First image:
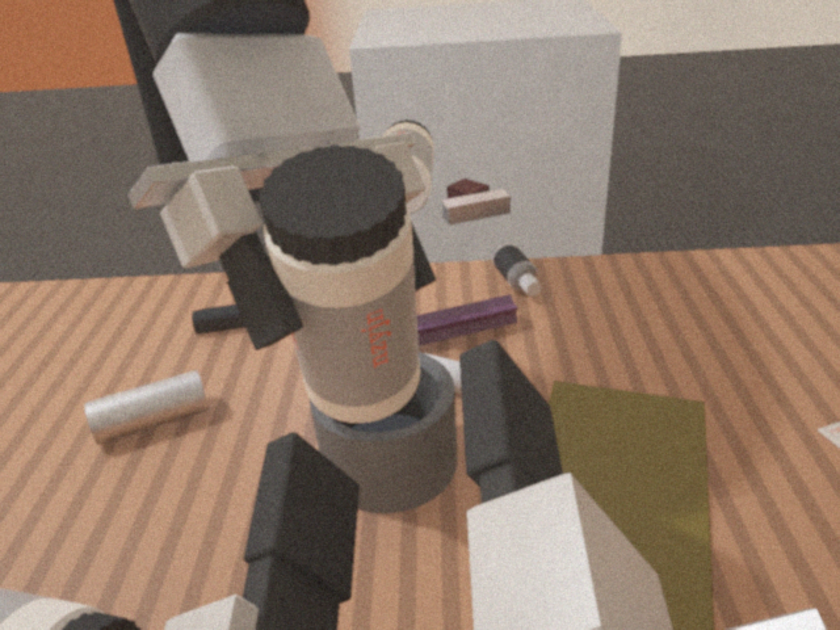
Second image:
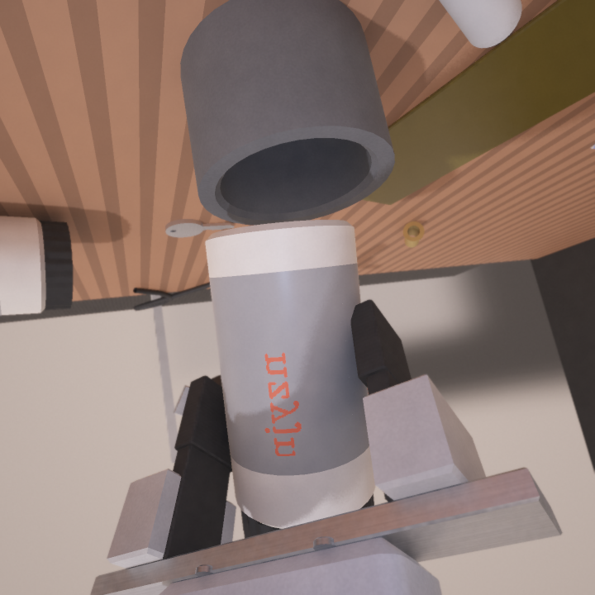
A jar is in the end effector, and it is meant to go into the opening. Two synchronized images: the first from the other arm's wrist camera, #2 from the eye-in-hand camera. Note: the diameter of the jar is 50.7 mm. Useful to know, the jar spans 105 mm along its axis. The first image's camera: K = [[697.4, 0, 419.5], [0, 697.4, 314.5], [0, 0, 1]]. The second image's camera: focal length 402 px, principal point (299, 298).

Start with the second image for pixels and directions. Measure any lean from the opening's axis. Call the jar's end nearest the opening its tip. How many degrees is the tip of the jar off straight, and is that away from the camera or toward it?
15°, toward the camera

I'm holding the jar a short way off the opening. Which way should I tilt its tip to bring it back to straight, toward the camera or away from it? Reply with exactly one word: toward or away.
away

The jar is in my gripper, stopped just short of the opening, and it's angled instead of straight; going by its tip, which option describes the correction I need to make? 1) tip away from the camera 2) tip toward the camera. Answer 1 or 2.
1

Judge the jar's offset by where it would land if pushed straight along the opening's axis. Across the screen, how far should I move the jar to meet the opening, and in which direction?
9 mm to the right

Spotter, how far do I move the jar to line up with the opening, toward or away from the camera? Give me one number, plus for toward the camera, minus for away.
+2 mm

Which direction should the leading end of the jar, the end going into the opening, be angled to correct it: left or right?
left

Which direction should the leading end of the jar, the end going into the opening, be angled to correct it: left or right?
left
